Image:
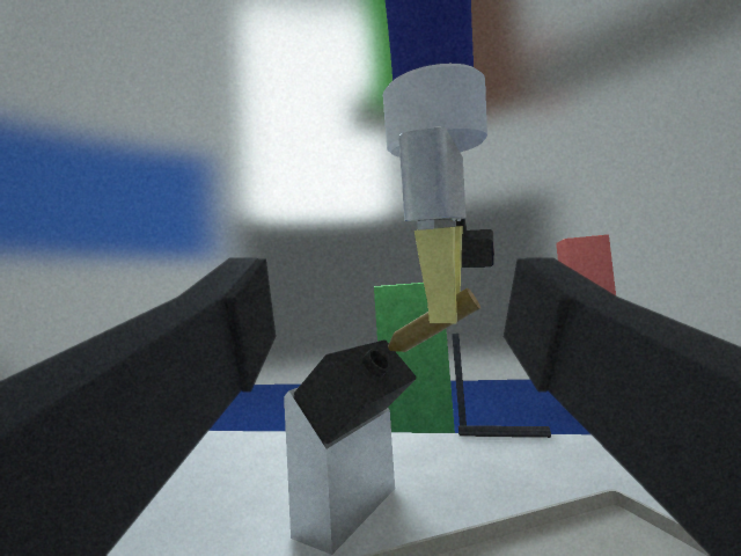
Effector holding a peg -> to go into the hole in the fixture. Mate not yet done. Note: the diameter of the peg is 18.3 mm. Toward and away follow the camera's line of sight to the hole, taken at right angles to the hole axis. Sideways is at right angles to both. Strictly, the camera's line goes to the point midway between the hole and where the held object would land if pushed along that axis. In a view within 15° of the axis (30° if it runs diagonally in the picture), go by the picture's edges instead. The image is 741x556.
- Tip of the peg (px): [389, 348]
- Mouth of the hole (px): [379, 359]
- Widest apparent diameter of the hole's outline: 22 px
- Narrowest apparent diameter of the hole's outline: 11 px
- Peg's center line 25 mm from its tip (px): [414, 333]
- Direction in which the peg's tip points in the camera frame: [-0.76, 0.54, 0.36]
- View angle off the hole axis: 61.2°
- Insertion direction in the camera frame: [-0.59, 0.73, 0.34]
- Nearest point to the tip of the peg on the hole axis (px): [389, 348]
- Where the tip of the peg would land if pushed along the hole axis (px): [379, 359]
